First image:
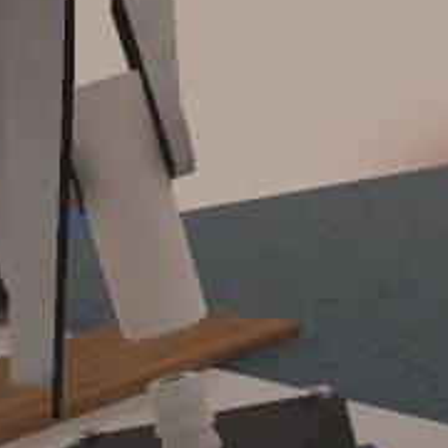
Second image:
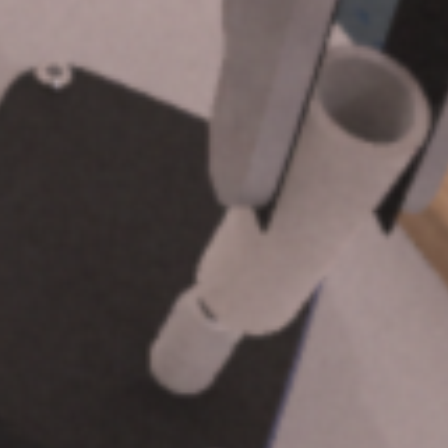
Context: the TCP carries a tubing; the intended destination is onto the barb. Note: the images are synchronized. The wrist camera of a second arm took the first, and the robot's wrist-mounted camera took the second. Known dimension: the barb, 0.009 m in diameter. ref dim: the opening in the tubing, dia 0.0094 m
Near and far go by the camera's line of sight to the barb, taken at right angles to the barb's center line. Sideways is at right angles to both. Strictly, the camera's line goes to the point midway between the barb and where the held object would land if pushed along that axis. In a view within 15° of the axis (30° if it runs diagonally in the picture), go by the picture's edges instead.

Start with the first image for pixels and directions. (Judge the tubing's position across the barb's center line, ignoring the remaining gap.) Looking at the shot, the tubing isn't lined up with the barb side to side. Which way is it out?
Right

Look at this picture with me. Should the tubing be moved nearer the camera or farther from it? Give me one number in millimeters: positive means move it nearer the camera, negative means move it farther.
-2.3 mm

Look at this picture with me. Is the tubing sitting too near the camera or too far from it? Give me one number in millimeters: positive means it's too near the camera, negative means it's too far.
+2.3 mm

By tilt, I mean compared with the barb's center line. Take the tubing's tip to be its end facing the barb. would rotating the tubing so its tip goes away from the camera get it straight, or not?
no

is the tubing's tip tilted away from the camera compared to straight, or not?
yes

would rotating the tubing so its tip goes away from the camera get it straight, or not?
no
